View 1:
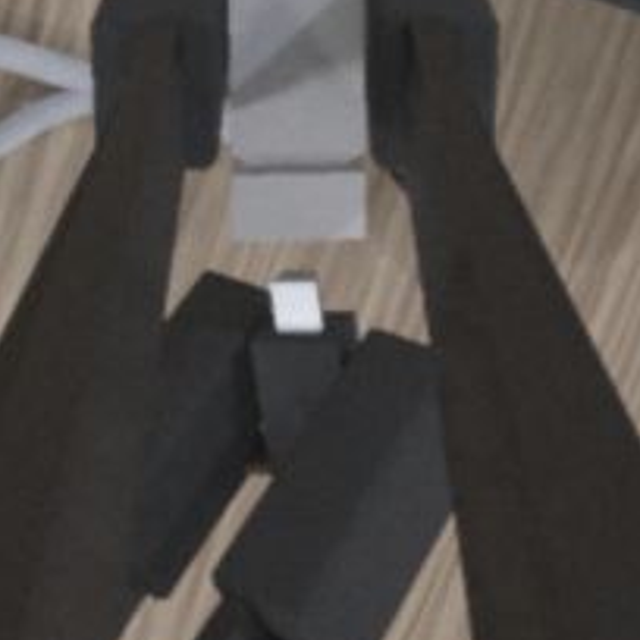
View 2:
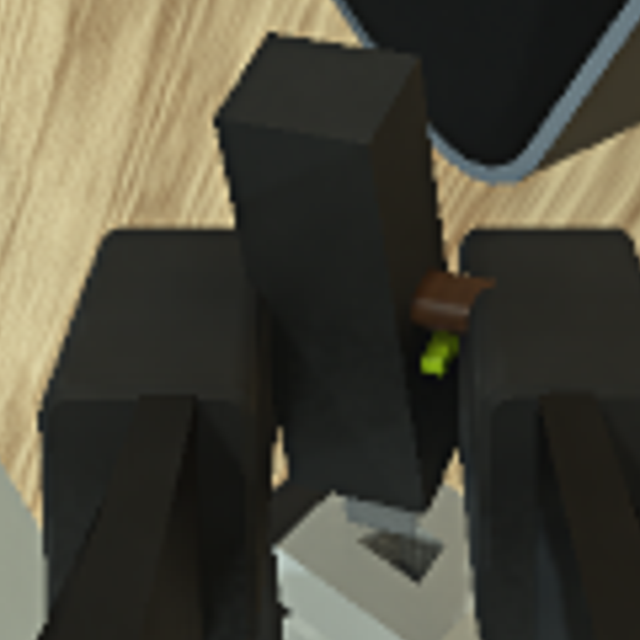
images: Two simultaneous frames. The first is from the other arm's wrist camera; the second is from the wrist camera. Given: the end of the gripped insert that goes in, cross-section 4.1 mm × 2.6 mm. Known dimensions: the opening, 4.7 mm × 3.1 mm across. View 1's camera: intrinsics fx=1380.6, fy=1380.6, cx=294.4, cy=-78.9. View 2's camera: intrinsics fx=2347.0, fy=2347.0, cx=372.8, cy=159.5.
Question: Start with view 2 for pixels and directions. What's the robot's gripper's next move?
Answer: Swing the gripped insert's back end 5° right and 5° towards the camera, pivoting on its leading end. Twist it 20° clockwise, as seen from its back end. Move the gripped insert 0.8 mm right and 1.0 mm away from the camera. Then push it straight in.
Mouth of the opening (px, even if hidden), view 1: (296, 219)
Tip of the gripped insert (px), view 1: (296, 275)
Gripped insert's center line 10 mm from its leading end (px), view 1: (312, 380)
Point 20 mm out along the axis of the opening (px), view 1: (297, 432)
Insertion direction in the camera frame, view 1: [-0.01, -0.99, -0.14]
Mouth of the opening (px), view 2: (405, 545)
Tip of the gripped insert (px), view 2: (390, 513)
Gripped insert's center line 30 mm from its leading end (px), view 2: (318, 97)
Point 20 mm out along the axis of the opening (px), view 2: (400, 319)
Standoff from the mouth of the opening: 4.6 mm
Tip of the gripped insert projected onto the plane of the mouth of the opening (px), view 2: (391, 560)
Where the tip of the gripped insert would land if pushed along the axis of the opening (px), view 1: (296, 225)
